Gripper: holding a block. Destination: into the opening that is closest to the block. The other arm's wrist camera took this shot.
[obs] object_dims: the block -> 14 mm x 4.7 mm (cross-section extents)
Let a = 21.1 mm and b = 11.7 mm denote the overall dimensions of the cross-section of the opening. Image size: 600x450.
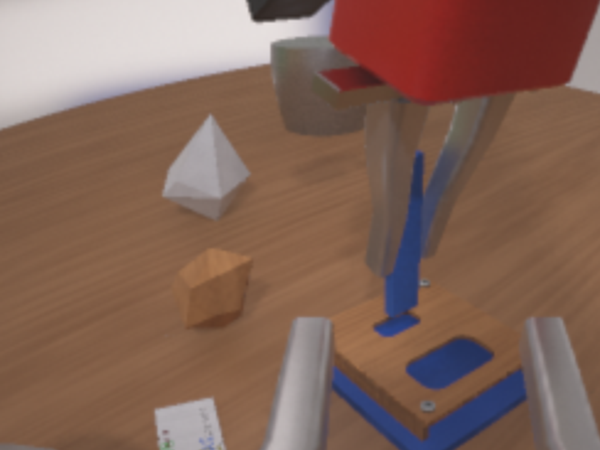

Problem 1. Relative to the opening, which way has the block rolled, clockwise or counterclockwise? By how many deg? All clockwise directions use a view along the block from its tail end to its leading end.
Hard to tell from this view: somewhere between 15° clockwise and 14° counterclockwise. I'd look again from closer, or from another side.
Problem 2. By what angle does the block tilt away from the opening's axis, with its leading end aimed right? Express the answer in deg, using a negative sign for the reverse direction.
0
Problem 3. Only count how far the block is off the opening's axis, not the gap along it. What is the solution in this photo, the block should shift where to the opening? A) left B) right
A
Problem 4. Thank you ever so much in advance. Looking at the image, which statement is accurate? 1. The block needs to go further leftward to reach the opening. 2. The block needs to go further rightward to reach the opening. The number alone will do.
1
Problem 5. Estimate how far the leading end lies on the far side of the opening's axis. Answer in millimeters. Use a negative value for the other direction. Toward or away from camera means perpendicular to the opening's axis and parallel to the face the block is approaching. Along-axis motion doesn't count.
-2.6
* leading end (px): (401, 310)
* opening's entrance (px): (397, 323)
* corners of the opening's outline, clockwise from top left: (368, 326), (407, 308), (425, 320), (386, 339)
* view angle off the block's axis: 56°
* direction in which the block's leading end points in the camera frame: [-0.02, 0.86, 0.50]
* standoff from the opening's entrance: 8.4 mm
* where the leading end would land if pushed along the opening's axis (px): (401, 327)
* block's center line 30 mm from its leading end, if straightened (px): (403, 243)
